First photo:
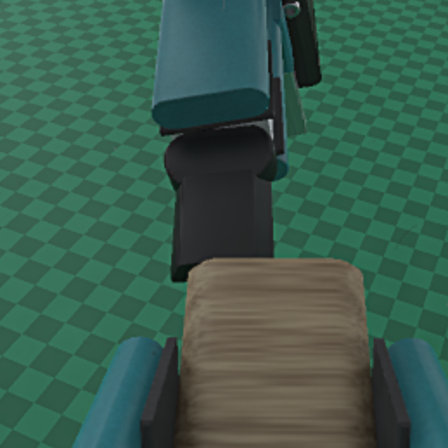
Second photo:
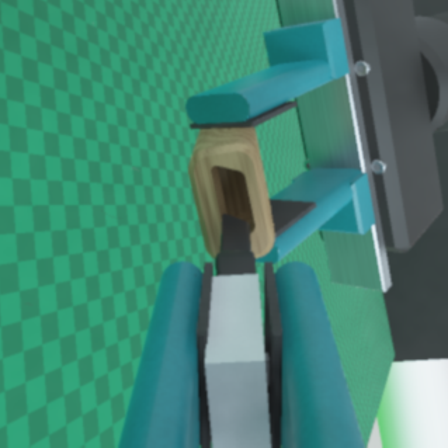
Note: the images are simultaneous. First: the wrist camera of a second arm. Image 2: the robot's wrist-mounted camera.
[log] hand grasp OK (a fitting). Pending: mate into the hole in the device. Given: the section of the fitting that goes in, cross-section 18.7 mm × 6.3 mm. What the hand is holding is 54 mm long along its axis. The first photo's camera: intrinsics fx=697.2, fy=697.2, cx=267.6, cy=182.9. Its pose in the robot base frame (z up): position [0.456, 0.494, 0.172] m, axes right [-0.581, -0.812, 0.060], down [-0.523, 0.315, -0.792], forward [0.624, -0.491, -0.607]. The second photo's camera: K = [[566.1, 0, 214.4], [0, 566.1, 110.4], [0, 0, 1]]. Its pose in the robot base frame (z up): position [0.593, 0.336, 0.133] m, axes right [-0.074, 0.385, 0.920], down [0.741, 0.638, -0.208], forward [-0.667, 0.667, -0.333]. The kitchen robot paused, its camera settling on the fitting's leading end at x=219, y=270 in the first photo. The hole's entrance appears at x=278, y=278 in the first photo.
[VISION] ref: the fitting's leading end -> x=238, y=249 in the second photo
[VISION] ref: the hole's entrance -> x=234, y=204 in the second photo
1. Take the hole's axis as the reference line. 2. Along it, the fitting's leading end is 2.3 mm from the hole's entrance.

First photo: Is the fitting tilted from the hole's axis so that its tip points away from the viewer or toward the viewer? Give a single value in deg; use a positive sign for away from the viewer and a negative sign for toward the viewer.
0
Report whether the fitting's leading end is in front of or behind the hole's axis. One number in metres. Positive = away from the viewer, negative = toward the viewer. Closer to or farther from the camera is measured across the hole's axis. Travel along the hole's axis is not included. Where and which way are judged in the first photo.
0.002
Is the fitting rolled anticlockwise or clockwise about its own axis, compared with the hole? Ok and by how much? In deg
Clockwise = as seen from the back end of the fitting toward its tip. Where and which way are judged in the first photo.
clockwise, 7 degrees
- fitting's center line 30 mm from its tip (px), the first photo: x=221, y=139
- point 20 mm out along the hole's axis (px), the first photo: x=278, y=184
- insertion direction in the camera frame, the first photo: [-0.01, 0.79, -0.61]
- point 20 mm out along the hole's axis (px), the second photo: x=233, y=238
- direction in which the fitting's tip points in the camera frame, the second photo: [0.04, -0.21, 0.98]
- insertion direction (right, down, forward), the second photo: [0.04, -0.18, 0.98]
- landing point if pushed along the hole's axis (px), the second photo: x=238, y=245
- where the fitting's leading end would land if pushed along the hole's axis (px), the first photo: x=218, y=281
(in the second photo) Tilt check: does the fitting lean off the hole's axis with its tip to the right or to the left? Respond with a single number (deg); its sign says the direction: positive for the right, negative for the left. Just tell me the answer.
0
